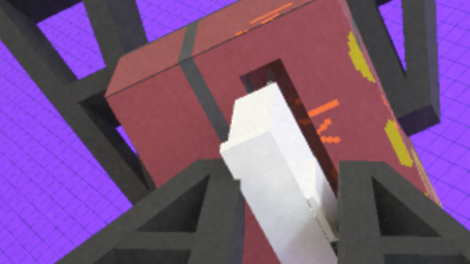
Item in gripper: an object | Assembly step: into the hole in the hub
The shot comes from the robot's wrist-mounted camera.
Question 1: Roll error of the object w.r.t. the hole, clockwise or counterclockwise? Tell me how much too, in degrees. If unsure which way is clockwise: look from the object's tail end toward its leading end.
0 degrees
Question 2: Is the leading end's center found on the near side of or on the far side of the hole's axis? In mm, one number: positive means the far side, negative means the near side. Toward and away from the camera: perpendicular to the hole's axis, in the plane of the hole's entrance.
-1.1
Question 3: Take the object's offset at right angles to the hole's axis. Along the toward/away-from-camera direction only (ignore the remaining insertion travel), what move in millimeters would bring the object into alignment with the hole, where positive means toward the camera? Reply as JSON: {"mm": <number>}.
{"mm": -1.1}
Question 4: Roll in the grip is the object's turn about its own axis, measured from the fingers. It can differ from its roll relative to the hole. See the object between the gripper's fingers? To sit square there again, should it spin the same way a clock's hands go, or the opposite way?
It should spin the same way as a clock's hands, by 26°.
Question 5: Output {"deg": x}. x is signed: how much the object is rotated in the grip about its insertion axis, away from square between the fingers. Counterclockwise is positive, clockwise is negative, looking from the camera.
{"deg": 26}
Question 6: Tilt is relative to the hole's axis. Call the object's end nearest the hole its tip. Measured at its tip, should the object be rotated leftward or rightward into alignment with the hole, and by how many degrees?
Leftward, 2°
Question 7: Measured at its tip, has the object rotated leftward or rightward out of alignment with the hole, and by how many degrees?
Rightward, 2°
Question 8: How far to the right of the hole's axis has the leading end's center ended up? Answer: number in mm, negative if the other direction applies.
-0.3
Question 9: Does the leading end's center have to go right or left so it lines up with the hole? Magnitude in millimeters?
0.3 mm right
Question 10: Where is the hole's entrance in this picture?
(296,139)
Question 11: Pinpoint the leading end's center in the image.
(295,166)
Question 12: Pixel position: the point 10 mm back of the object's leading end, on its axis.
(293,205)
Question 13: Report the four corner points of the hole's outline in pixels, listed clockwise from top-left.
(238,76), (280,57), (351,200), (312,217)
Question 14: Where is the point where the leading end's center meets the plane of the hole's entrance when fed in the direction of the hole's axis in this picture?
(293,131)
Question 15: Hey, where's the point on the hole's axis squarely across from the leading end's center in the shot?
(298,175)
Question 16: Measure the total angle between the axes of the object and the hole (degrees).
2
